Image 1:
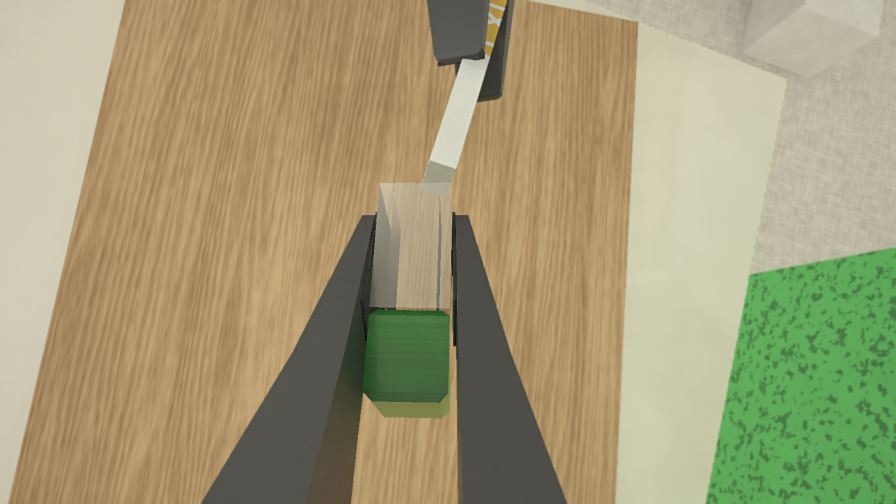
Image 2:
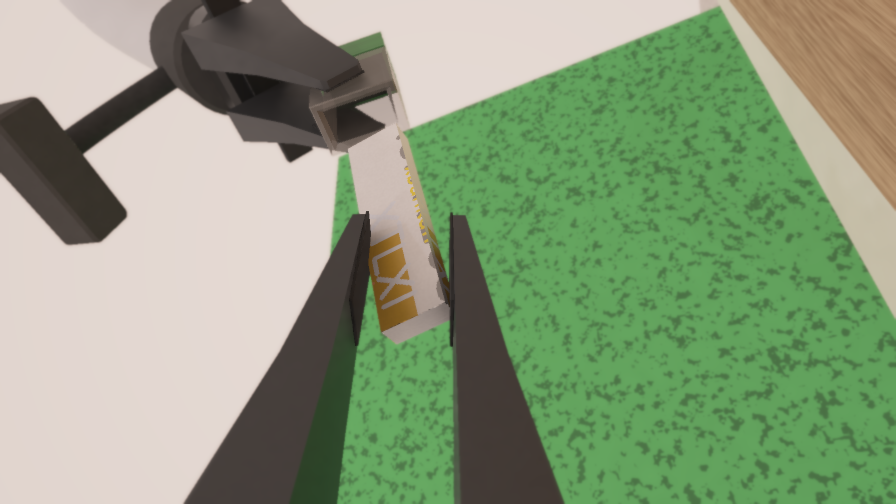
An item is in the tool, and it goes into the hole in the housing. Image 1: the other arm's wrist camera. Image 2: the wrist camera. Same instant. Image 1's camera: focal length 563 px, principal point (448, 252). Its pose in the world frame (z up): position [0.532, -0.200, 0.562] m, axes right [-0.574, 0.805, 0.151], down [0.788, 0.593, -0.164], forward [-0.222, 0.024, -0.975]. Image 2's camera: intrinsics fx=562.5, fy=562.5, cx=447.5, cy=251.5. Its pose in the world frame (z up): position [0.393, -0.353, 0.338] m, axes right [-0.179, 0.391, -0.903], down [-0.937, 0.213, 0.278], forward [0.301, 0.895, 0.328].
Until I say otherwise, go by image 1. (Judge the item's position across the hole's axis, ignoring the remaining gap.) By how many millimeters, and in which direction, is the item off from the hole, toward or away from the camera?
3 mm away from the camera
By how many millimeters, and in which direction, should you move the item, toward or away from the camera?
3 mm toward the camera
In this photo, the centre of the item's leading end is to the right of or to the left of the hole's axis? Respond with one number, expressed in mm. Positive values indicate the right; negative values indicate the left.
5
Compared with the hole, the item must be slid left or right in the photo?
Left
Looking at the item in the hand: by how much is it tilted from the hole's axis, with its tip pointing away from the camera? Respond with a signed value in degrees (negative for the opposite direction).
1
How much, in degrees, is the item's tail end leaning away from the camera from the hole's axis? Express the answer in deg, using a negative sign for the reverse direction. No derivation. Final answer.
-1
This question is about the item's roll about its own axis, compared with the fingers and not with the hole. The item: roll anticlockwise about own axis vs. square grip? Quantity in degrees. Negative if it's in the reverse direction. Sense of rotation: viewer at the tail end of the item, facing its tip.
26
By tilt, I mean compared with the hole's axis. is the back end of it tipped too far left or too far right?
right
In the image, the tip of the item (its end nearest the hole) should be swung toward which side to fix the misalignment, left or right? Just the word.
right
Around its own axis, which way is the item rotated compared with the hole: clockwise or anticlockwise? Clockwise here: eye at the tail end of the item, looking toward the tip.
anticlockwise
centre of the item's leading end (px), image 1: (437, 179)
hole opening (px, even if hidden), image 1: (419, 208)
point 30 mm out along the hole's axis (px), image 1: (423, 119)
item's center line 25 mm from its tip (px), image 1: (458, 111)
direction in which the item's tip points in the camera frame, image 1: [-0.26, 0.88, -0.39]
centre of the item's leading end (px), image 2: (377, 143)
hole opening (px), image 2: (361, 119)
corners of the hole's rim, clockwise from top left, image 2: (322, 113), (386, 91), (398, 124), (337, 145)
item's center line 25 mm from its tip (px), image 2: (390, 198)
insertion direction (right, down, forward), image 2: [-0.17, -0.59, 0.79]
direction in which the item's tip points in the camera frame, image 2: [-0.23, -0.75, 0.62]
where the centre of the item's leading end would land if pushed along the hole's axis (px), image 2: (375, 128)
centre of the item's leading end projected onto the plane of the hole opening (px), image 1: (436, 213)
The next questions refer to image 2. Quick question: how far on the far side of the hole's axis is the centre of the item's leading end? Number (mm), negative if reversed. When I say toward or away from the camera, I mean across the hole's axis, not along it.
4
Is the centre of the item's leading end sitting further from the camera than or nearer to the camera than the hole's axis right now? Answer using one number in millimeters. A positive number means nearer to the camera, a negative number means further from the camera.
-4
